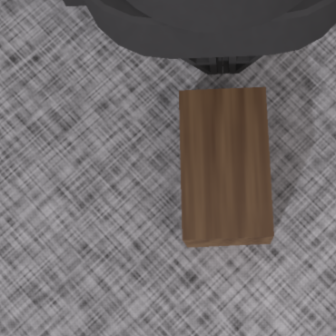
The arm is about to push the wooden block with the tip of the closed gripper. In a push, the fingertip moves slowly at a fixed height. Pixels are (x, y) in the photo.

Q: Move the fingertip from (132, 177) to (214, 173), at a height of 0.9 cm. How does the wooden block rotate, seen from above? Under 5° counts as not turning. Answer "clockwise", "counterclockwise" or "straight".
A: straight
